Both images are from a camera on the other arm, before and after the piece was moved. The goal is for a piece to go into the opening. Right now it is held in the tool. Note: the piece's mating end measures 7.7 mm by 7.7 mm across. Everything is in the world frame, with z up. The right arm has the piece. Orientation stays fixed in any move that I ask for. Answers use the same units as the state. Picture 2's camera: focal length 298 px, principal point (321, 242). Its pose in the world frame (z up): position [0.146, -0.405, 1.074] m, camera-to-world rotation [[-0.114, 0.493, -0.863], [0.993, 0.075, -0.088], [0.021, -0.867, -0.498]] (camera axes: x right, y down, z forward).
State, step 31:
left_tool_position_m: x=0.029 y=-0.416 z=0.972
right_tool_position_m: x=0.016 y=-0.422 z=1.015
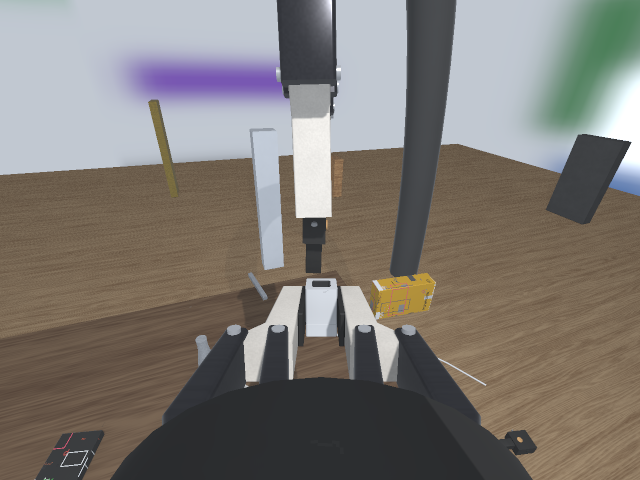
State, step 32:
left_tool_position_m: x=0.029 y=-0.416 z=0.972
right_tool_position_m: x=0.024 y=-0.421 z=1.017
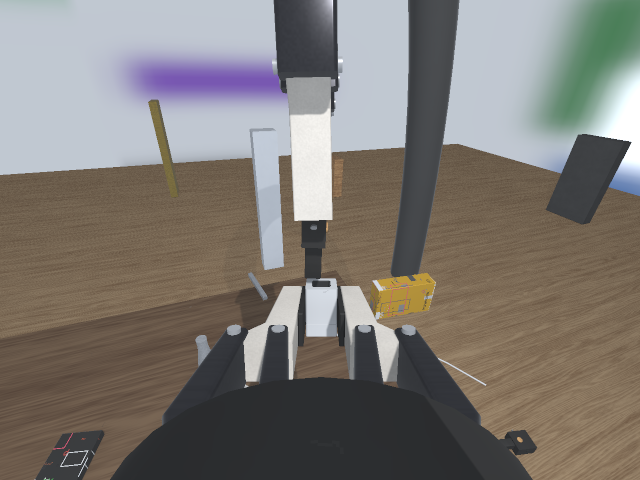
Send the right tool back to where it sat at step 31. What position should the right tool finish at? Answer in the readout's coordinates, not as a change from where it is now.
x=0.016 y=-0.422 z=1.015
